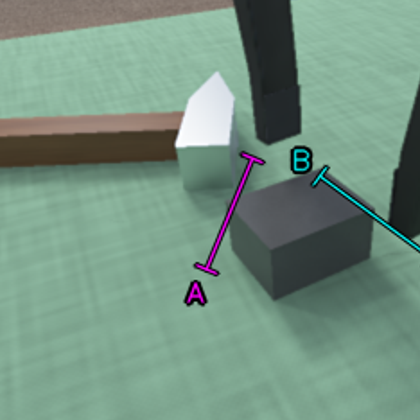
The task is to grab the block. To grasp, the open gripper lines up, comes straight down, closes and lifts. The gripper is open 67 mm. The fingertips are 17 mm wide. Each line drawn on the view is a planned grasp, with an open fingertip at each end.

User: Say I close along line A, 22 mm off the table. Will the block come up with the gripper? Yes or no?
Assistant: No
